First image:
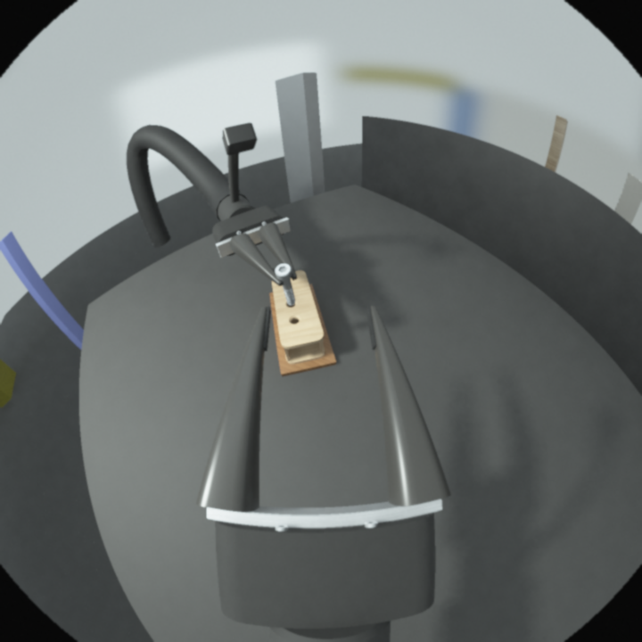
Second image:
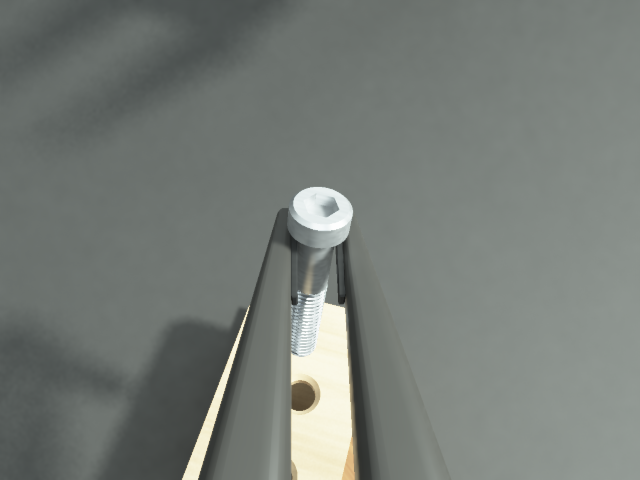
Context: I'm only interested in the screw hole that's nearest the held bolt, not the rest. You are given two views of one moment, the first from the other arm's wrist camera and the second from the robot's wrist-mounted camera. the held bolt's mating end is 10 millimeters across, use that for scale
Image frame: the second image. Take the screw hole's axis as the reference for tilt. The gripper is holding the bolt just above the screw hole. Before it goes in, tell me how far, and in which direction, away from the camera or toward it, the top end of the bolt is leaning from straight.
12 degrees, away from the camera
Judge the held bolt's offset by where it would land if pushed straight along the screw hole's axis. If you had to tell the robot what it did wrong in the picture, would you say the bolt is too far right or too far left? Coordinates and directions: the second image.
I'd say it's too far right.
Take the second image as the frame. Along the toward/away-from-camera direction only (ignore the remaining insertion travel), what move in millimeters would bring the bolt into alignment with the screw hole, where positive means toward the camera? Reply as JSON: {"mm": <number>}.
{"mm": 4}
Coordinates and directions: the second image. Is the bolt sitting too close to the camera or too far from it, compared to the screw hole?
Too far
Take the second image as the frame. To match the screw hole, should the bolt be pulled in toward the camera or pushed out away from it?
Pulled in
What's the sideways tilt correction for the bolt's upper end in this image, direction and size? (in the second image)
Left, 6°
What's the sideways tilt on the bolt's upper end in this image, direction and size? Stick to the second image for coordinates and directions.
Right, 6°
